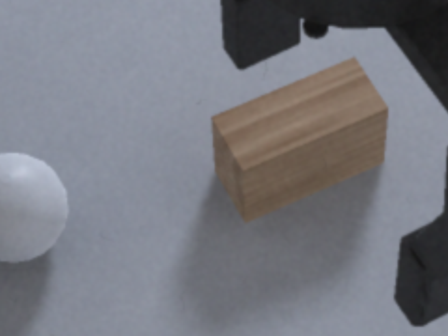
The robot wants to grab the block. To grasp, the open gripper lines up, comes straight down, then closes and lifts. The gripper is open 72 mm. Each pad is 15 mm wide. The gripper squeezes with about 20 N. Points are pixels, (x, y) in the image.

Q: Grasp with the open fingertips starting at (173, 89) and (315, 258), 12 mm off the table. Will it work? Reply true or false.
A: true
